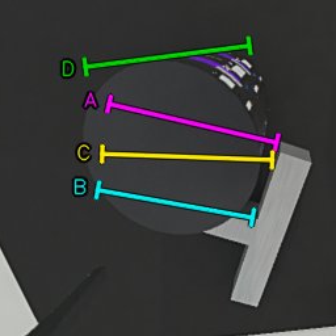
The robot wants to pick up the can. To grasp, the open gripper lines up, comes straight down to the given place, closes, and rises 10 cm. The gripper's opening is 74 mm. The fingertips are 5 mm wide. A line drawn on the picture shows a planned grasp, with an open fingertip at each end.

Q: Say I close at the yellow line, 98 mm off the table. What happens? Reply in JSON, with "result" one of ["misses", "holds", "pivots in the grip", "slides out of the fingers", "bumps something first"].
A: {"result": "holds"}
